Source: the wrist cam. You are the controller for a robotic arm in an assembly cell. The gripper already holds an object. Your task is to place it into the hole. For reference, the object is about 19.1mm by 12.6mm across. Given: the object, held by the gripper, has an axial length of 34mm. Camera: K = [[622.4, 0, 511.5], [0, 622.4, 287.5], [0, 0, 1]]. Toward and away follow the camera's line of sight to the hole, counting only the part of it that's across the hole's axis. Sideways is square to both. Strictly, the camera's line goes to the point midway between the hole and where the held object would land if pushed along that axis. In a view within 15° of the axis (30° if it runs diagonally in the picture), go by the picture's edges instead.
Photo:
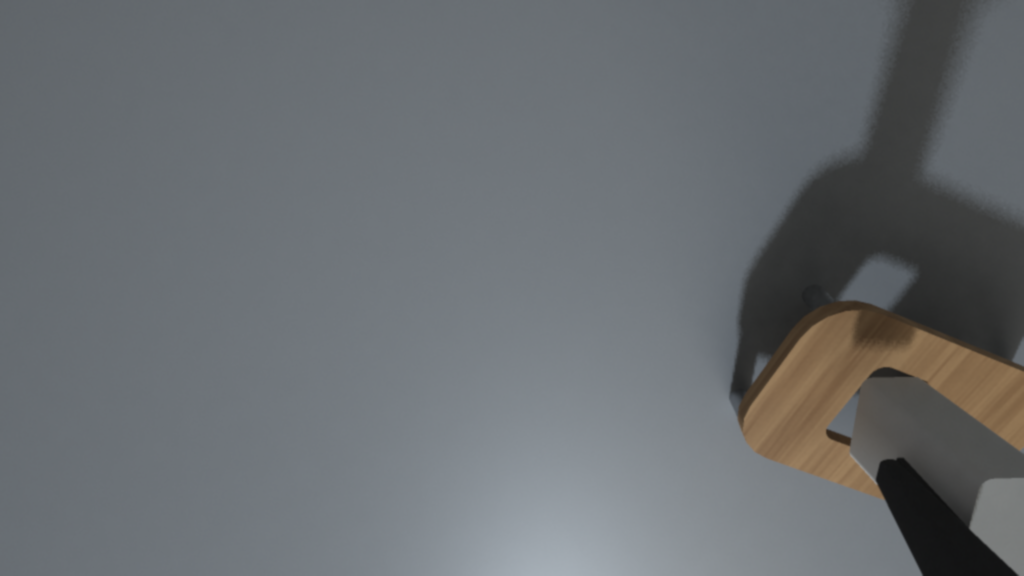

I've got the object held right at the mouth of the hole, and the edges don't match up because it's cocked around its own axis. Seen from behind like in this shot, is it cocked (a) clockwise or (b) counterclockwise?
b

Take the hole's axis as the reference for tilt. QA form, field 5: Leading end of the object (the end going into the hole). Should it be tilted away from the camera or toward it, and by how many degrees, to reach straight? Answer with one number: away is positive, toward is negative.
-5°

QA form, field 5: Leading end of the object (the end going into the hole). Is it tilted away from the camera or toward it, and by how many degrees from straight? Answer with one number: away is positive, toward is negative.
5°

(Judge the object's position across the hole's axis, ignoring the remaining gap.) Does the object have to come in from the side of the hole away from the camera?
No

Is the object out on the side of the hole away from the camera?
No

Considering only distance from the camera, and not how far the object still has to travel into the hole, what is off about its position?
It is too close to the camera

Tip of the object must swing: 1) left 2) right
2

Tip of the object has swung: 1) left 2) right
1
